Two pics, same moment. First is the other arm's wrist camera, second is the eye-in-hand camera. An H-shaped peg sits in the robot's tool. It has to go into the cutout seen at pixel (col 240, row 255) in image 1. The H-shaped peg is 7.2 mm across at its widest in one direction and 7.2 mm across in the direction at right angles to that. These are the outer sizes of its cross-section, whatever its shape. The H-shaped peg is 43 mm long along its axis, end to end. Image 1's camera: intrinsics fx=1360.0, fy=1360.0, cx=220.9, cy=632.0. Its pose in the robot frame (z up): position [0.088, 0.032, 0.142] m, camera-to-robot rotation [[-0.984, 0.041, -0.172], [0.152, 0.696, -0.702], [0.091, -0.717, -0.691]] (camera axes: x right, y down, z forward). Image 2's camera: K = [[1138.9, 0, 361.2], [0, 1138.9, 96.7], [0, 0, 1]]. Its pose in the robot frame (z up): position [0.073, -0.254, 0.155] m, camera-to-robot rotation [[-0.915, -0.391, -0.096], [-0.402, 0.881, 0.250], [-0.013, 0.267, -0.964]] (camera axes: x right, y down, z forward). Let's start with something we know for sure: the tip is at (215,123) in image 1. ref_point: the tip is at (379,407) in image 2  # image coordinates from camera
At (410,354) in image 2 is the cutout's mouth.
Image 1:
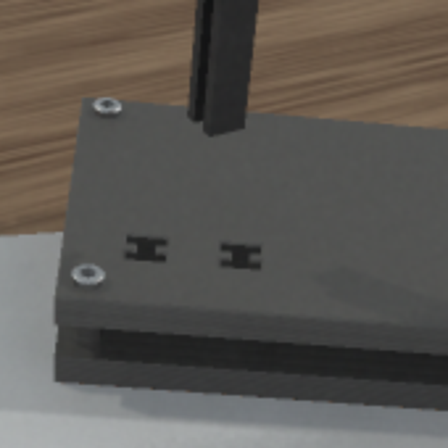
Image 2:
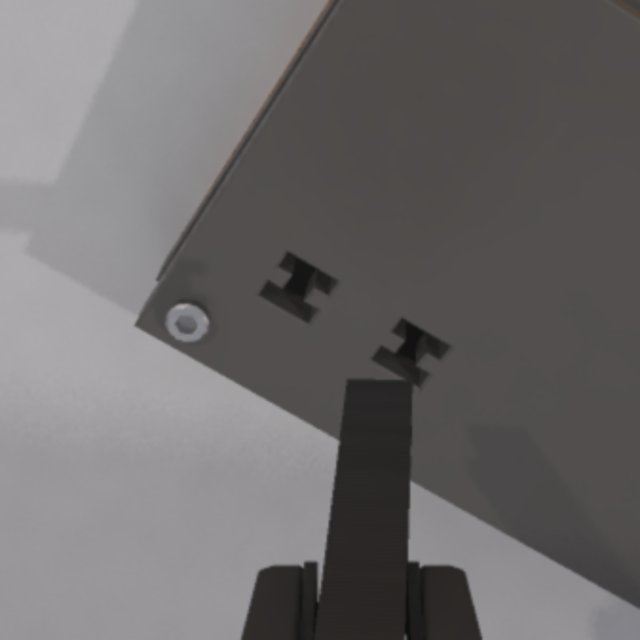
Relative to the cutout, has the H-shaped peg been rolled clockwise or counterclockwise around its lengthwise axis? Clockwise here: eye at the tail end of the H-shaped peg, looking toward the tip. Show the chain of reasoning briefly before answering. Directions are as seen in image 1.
Across its tip, its midline runs from (198,127) to (233,119)
Matched to the cutout, that would run from (195,121) to (236,125)
So it's rolled about 32° counterclockwise
Answer: counterclockwise
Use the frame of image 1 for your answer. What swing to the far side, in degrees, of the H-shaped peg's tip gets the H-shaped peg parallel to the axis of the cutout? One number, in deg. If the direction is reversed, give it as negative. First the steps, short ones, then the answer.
Tip at (215,123)
10 mm back along its center line: (221,67)
If it were straight, that would be at (221,67)
The difference has a component of 0.0 px to the near side
At about 2.89 px/mm, that's 0.0 / 2.89 = 0.0 mm
Its tail end leans asin(0.0 / 10) = 0° that way
Answer: 0
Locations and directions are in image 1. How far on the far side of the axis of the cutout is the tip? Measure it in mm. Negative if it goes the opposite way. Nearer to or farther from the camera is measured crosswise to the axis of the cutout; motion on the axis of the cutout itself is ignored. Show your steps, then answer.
Image 1: tip at (215,123), cutout at (240,255)
Image 2: tip at (379,407), cutout at (410,354)
Let g be the gap along the axis, d the offset away from image 1's camera, and s the offset to the right in image 1
s ≈ -6.9 mm
In image 1 it looks 21.2 mm out along the axis: 0.84 g + 0.55 d + 0.01 s = 21.2
In image 2 it looks 5.8 mm out along the axis: 0.54 g - 0.7 d + 0.48 s = 5.8
Solving: g = 22.5 mm, d = 4.3 mm
Answer: 4.3
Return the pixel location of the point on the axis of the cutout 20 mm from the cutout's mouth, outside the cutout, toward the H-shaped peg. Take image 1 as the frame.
(252,155)
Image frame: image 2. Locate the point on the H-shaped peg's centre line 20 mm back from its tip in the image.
(370,534)
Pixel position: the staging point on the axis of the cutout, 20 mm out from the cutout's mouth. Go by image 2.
(406,451)
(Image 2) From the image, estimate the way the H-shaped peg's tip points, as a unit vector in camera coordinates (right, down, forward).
[0.06, -0.34, 0.94]
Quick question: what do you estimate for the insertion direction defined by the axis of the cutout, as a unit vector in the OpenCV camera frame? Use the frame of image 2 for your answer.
[0.06, -0.34, 0.94]
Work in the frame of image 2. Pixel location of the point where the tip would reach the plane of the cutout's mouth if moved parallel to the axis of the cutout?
(387,303)
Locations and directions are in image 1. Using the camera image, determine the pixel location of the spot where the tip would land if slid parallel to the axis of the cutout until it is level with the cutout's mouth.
(205,237)
